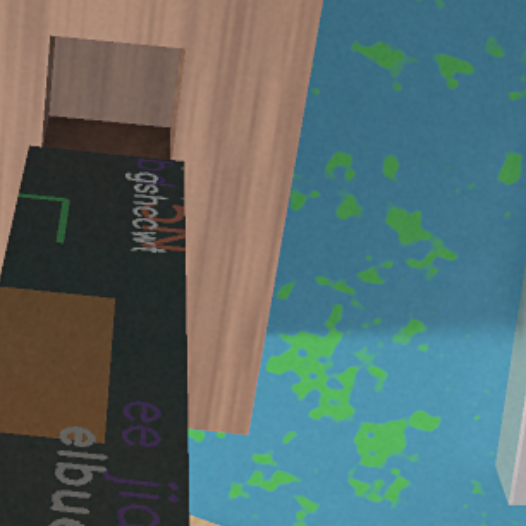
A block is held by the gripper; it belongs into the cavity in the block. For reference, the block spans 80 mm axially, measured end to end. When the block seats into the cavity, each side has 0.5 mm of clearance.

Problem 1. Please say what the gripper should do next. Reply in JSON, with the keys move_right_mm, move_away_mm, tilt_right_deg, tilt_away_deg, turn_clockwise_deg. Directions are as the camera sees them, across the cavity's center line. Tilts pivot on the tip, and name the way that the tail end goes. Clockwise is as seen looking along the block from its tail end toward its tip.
{"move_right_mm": 0.0, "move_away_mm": 0.0, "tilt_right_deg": 0, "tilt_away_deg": 0, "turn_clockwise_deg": 0}
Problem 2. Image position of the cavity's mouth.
x=111, y=104
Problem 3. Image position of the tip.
x=99, y=220
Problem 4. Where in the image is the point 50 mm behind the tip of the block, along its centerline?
x=75, y=458
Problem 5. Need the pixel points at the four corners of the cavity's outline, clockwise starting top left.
x=50, y=35, x=186, y=48, x=170, y=171, x=40, y=158
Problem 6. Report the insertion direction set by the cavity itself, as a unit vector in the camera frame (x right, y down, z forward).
[0.07, -0.45, 0.89]
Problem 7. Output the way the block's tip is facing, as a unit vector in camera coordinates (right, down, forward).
[0.08, -0.46, 0.88]
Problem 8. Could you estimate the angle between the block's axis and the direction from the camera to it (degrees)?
28 degrees
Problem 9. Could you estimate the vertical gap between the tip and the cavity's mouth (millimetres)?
39 mm
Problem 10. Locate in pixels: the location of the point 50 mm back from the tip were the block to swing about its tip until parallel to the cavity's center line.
x=75, y=455
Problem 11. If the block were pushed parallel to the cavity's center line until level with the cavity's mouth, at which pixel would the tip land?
x=111, y=104
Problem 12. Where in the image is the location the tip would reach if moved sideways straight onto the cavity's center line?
x=99, y=220
